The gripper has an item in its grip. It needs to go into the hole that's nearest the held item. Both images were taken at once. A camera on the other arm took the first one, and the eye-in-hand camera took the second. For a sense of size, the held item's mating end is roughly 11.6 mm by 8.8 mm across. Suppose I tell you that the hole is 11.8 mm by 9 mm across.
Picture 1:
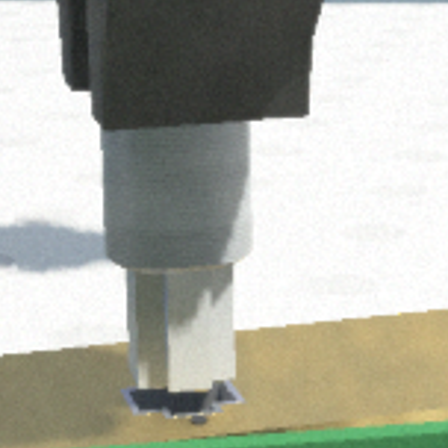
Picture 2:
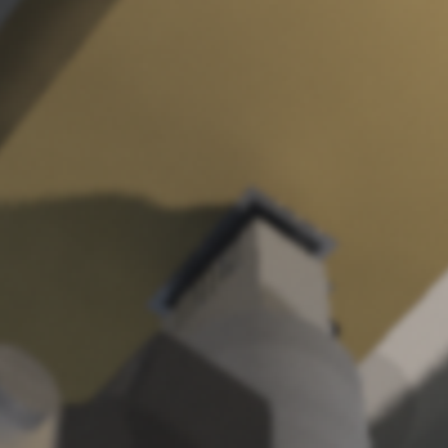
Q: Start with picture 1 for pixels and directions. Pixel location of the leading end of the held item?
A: (181, 375)

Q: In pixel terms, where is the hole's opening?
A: (181, 395)

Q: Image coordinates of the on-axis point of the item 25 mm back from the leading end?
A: (176, 170)

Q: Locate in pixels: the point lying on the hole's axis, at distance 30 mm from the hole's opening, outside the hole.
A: (175, 150)

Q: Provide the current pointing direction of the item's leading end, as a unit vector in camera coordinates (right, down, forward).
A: [0.02, 0.95, 0.30]

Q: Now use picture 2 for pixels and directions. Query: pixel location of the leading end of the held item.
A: (242, 292)

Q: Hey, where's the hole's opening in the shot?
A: (241, 274)

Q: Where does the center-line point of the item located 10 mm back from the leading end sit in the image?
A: (245, 365)

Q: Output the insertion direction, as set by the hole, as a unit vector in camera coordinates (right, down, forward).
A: [-0.04, -0.59, 0.81]

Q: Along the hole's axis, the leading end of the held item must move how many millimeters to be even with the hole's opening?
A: 3 mm

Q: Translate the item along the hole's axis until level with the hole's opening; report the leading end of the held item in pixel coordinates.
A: (241, 274)

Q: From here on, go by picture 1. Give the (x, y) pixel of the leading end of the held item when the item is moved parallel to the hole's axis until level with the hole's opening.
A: (182, 395)

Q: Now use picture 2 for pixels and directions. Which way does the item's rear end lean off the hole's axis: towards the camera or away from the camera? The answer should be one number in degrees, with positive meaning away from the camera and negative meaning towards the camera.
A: 0

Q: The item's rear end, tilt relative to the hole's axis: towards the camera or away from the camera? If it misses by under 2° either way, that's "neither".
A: neither

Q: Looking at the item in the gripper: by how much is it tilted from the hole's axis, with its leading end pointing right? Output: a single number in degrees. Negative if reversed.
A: 0
